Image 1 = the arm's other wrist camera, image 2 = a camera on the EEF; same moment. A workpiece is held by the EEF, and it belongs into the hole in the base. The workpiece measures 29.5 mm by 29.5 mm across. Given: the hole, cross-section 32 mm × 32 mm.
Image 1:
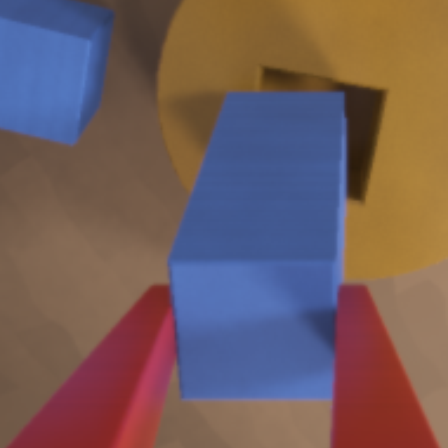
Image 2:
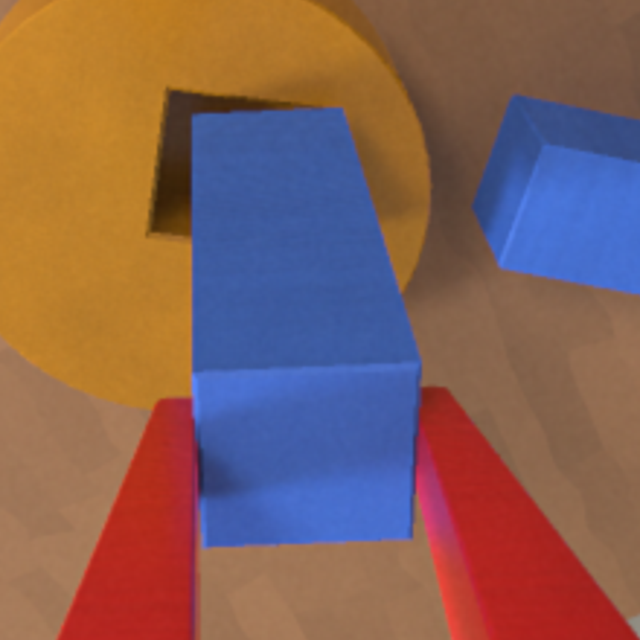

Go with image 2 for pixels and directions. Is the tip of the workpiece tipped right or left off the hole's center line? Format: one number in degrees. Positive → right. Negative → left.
0.0
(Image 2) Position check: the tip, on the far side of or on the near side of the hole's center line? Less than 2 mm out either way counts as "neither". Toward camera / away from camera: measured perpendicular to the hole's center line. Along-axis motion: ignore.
neither
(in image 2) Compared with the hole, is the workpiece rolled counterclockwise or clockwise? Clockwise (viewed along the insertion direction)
counterclockwise
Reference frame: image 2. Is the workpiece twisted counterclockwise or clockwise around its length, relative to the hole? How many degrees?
10.9° counterclockwise
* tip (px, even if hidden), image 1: (288, 145)
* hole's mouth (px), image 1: (312, 137)
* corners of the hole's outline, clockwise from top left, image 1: (260, 69), (384, 91), (360, 202), (243, 182)
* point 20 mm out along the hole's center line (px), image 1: (308, 167)
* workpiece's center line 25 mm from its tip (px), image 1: (281, 184)
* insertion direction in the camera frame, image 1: [0.00, -0.45, 0.89]
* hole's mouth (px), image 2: (237, 175)
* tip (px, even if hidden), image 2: (268, 178)
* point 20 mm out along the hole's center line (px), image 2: (241, 218)
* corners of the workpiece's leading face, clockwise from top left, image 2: (195, 116), (338, 109), (337, 237), (202, 243)
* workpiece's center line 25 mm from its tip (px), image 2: (276, 234)
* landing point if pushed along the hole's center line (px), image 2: (267, 171)
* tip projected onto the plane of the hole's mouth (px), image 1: (289, 140)
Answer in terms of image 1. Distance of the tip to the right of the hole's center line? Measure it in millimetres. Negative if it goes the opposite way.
-5.9
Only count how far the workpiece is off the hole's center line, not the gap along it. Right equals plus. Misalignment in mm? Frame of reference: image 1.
-5.9 mm
